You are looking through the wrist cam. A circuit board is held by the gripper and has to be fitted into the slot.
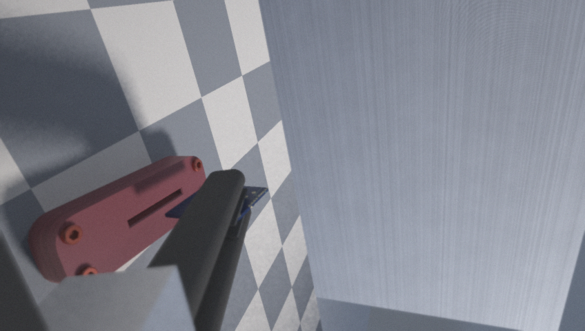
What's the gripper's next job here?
Move the circuit board 3.8 mm toward the bottom of the picture and 7.7 mm to the near side. Then push it straight in.
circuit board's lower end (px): (188, 198)
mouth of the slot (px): (158, 205)
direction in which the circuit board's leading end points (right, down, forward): [-0.94, -0.05, 0.35]
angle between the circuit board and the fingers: 70.1°
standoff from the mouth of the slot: 9.2 mm
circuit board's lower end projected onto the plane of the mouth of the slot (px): (171, 197)
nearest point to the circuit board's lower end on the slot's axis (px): (175, 206)
